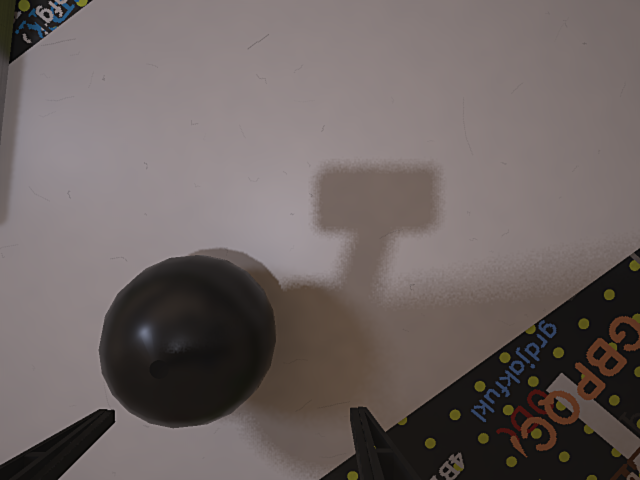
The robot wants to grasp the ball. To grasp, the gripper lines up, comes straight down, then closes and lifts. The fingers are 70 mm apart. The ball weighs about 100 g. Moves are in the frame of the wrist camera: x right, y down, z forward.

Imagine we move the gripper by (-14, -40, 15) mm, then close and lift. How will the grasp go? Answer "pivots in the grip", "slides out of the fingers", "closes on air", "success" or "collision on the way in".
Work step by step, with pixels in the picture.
Open fingertips: (98, 275) and (304, 274)
Their height above the table: 64 mm
Way in: clear.
Between the pads: nothing. They close 10 mm short of it.
Answer: closes on air
